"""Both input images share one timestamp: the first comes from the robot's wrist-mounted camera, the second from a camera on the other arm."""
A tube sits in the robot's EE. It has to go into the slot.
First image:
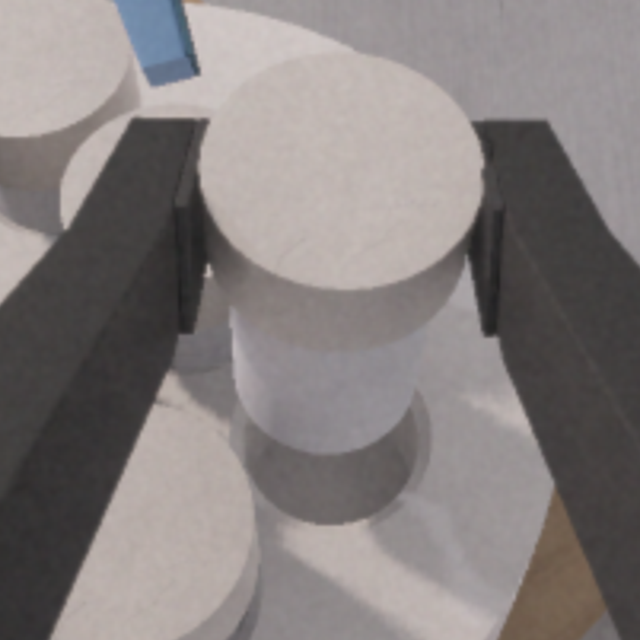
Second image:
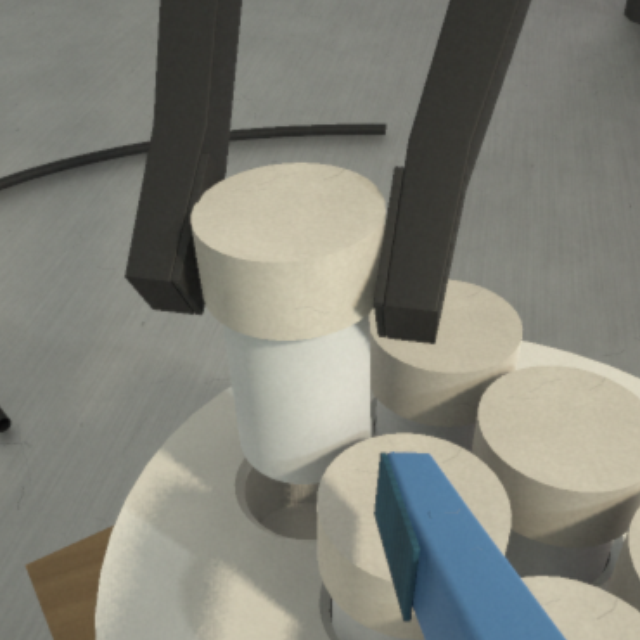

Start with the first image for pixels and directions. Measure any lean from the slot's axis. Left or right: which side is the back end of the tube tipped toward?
Right

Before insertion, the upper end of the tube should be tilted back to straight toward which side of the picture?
Left

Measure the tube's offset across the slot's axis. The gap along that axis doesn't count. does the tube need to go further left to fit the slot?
no

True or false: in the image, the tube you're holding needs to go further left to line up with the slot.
False

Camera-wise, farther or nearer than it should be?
Farther

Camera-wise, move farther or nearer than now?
Nearer
